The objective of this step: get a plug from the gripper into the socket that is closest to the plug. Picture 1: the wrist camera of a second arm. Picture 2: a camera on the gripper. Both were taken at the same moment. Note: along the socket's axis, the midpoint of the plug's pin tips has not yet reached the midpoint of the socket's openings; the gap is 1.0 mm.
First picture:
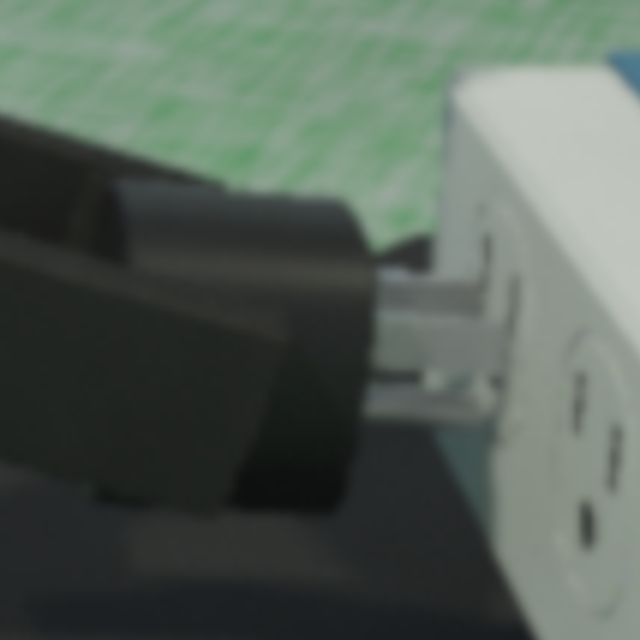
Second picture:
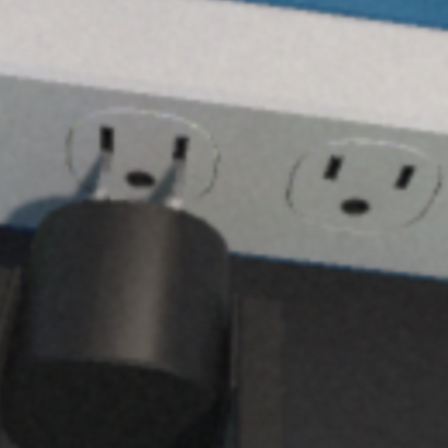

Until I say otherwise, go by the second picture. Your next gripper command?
Tilt the plug's tail end 6° farther from the camera, pivoting on its tip. Shift the plug 1 mm left and 6 mm closer to the camera. Then guide it straight in.
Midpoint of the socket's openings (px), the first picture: [496, 320]
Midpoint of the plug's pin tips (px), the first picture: [485, 366]
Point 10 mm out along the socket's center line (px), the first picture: [413, 322]
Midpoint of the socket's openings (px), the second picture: [142, 161]
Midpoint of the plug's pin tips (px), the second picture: [142, 184]
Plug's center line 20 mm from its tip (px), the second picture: [129, 275]
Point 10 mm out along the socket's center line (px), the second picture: [135, 208]
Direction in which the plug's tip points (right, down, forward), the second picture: [0.04, -0.73, 0.68]
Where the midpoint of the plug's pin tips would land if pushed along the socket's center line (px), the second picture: [143, 179]
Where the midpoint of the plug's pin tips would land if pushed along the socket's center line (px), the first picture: [494, 365]
